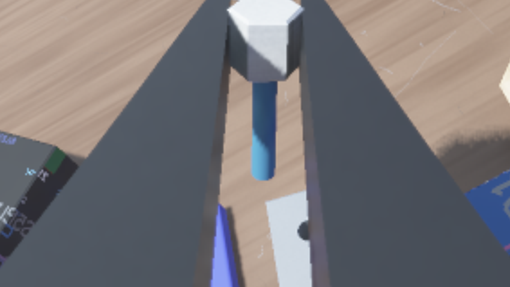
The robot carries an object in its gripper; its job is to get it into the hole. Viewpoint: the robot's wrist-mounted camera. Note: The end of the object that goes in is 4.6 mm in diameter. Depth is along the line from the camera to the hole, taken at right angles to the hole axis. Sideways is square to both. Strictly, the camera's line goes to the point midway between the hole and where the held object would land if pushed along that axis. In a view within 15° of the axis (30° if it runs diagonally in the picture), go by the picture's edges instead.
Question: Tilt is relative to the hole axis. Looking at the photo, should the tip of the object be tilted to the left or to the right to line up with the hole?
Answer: To the right.

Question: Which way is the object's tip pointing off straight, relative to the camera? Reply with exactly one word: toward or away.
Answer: toward

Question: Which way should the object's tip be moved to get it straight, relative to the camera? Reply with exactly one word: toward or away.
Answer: away

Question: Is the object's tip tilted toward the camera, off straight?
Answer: Yes.

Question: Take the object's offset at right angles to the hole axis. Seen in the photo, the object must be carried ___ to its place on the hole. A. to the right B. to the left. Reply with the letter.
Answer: A

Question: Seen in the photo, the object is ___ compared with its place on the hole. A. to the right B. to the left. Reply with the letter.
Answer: B

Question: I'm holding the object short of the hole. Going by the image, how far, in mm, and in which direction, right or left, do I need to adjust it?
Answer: 2.6 mm, right
